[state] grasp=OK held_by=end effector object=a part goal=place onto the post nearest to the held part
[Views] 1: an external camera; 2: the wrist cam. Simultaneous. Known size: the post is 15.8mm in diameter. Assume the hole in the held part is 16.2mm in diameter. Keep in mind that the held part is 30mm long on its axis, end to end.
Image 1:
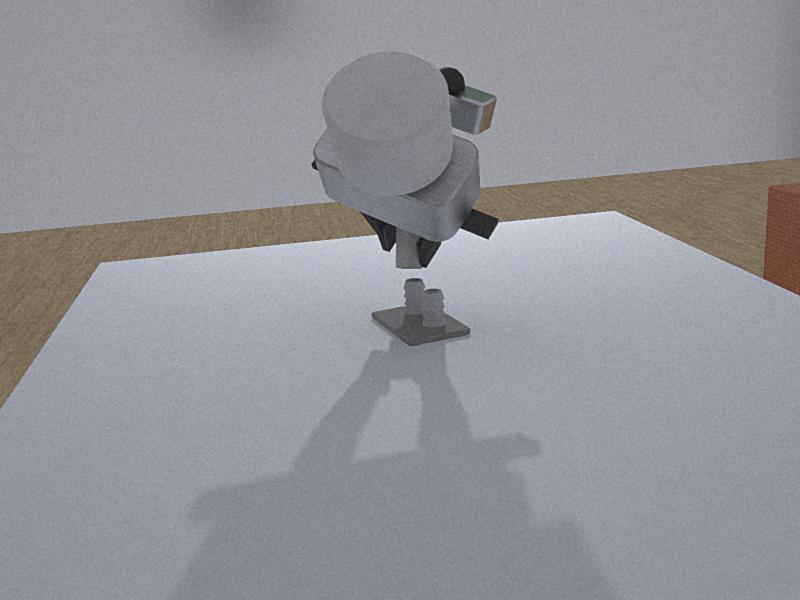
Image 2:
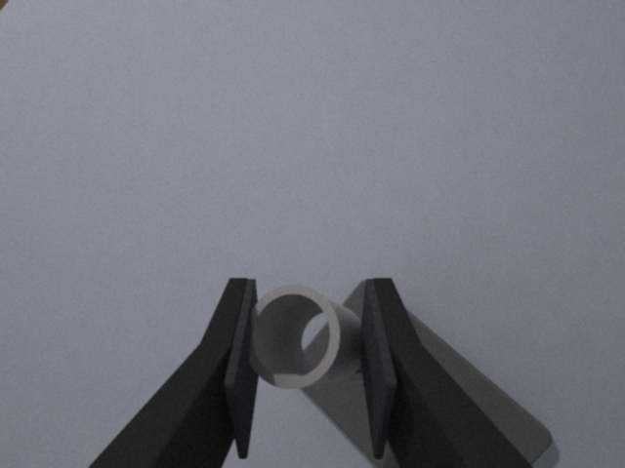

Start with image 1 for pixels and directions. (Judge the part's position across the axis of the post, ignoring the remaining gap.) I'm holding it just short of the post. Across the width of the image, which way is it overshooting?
To the left.
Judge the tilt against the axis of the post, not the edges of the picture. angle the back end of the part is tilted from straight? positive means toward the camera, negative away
-9°
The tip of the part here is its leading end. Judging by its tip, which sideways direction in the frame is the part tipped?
Left
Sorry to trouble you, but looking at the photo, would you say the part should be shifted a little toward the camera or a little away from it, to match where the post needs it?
toward
